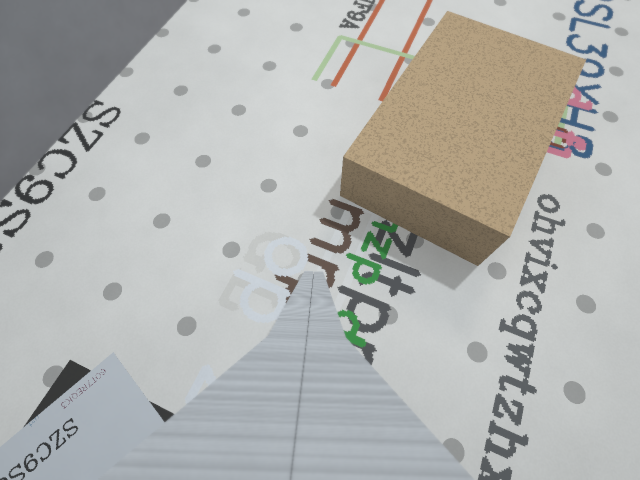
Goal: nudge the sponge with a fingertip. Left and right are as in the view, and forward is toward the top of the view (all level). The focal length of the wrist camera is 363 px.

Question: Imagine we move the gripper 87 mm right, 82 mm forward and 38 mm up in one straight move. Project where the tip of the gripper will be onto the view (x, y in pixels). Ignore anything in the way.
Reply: (525, 58)

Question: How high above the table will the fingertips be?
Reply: 44 mm

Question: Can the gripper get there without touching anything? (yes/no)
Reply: no
